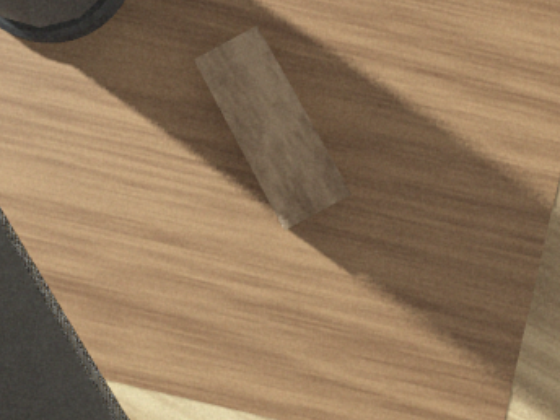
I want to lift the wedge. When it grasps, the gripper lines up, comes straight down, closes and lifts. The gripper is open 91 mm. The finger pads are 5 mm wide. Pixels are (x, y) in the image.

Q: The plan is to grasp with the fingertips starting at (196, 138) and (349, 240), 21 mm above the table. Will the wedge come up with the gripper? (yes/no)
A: no
